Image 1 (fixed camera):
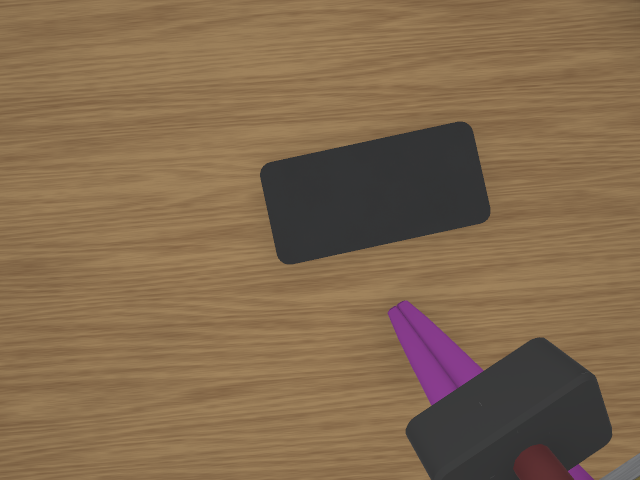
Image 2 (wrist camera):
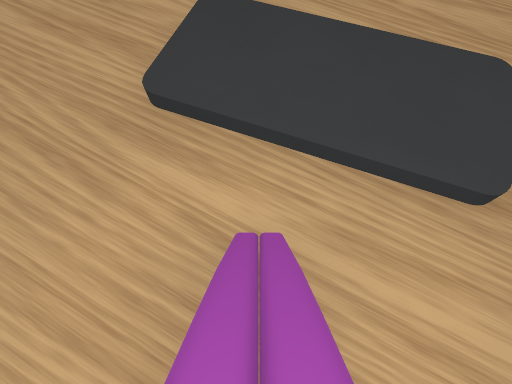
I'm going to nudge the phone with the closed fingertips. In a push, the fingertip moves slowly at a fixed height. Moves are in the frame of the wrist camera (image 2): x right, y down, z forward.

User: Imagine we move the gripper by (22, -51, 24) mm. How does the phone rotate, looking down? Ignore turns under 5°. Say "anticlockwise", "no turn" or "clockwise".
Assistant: no turn
